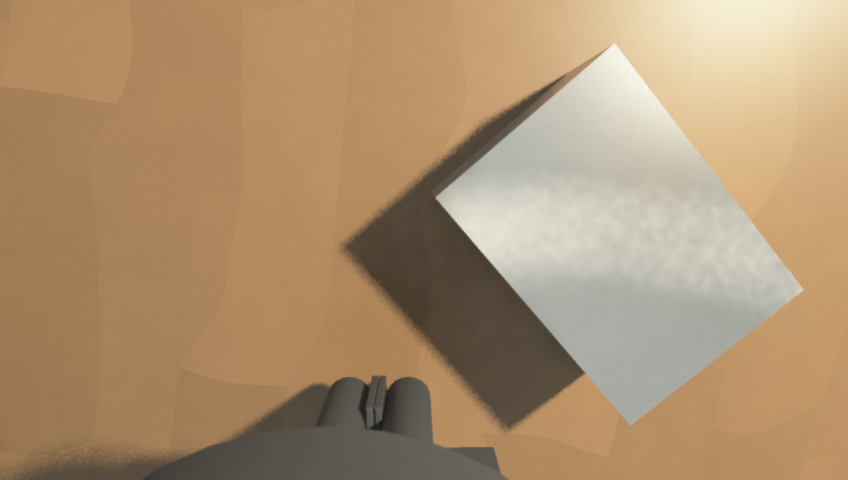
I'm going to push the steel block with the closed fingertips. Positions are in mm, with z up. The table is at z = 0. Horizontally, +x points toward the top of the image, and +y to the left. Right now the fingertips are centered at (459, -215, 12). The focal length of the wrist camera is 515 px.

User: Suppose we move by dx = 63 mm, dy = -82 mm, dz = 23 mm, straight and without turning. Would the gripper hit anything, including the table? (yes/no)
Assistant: yes

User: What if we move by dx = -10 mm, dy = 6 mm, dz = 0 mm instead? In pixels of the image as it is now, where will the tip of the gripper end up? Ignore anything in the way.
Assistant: (358, 437)
